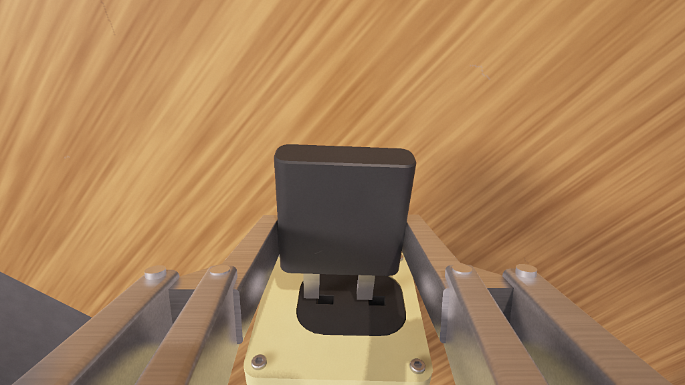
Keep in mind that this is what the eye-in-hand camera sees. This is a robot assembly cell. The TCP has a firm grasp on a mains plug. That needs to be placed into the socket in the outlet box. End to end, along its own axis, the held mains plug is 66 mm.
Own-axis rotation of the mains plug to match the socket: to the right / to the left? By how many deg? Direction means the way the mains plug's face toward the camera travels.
Left, 1 degree
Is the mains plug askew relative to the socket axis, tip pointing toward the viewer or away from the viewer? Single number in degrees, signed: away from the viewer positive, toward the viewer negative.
2
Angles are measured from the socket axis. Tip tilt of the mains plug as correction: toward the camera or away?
As correction, the tip should be tilted 2° toward the camera.
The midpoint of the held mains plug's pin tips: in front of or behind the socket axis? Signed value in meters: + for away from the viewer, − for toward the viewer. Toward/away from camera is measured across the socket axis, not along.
-0.0011
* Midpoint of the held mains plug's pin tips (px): (338, 296)
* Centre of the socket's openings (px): (351, 300)
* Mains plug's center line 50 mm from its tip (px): (343, 195)
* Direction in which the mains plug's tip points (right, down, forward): [-0.04, 0.85, 0.52]
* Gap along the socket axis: 0.0030 m
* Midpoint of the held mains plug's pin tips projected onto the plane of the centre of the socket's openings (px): (337, 301)
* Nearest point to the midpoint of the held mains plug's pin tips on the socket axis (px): (351, 294)
